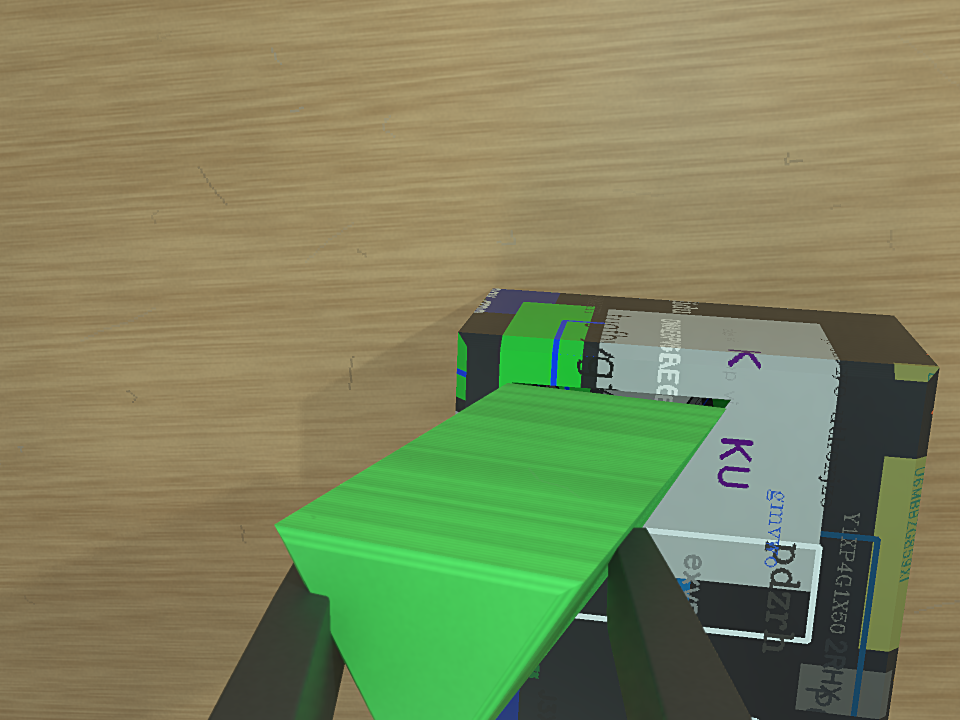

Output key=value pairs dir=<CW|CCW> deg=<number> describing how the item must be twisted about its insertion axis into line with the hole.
dir=CW deg=2
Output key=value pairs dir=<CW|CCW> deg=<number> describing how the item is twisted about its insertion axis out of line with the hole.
dir=CCW deg=2
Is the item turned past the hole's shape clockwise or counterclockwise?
counterclockwise
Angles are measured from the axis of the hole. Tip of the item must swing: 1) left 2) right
1
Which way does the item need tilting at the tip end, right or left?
Left
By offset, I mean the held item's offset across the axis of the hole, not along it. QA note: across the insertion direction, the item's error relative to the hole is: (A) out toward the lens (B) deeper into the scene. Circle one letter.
A
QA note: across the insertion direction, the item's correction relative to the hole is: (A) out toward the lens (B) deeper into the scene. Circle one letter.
B
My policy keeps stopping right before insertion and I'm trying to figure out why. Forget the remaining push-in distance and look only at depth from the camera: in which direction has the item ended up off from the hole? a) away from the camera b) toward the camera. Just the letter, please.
b
